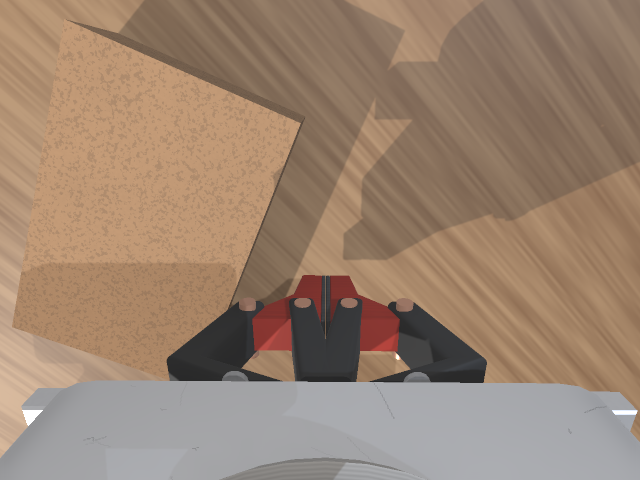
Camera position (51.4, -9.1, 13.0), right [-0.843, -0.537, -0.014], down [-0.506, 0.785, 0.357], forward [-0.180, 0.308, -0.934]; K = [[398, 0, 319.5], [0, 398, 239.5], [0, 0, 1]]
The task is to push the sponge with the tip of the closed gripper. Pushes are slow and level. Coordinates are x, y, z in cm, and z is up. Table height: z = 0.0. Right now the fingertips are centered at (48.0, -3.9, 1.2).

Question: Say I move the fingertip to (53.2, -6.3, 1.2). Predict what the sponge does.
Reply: It slides, and turns counterclockwise by about 35° (seen from above).
